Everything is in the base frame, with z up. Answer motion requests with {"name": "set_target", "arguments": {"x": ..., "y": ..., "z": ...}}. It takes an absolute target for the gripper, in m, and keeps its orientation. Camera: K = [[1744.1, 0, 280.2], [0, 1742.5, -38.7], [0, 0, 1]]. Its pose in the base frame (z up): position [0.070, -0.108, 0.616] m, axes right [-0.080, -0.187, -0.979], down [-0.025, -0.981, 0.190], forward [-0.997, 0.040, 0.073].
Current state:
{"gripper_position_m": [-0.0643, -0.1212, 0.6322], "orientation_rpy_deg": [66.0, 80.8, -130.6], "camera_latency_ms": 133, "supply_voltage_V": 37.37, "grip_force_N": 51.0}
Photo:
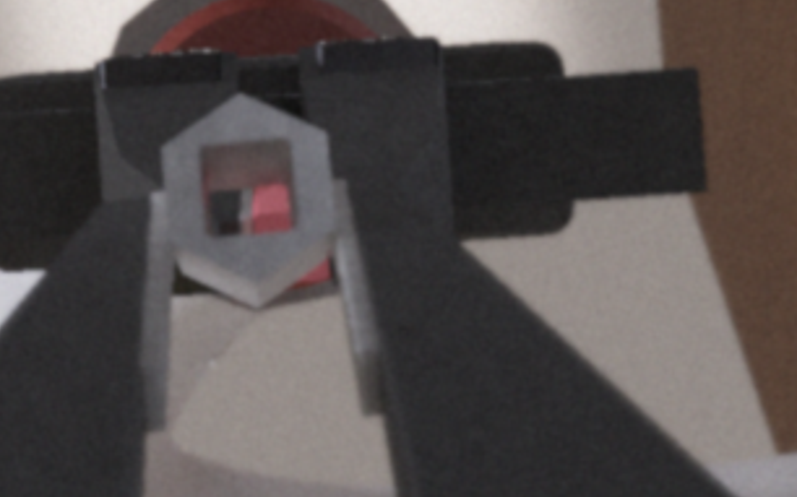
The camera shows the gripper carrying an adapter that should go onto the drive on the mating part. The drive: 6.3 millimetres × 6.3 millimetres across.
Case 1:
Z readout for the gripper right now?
0.6322
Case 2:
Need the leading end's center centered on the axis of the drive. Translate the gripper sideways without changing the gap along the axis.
{"name": "set_target", "arguments": {"x": -0.0646, "y": -0.1246, "z": 0.6291}}
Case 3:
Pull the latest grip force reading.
51.0 N
